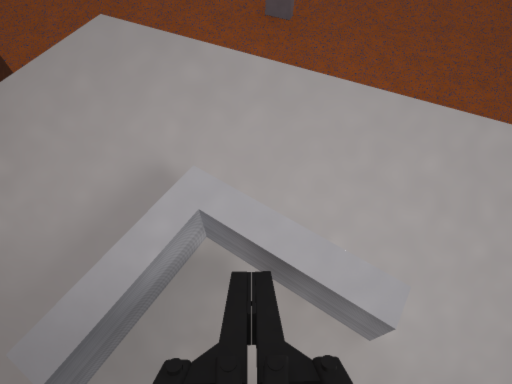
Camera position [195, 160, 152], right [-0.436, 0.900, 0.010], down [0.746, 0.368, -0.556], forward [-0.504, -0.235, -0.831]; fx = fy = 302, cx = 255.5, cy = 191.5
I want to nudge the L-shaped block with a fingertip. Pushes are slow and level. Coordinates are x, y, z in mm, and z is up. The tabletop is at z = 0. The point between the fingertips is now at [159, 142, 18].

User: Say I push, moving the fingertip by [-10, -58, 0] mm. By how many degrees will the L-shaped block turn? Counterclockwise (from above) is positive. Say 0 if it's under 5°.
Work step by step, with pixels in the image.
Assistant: The push goes from [251, 286] to [157, 218].
In the image, it goes mostly left.
The center of mass is at [215, 262].
The push's line passes through the center of mass.
Pushing left, through the center of mass, slides it with almost no turn.
Answer: 0

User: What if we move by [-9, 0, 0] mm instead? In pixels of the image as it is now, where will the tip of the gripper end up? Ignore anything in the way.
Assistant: [259, 268]

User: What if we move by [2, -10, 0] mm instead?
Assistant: [228, 279]

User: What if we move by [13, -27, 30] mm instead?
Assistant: [167, 261]
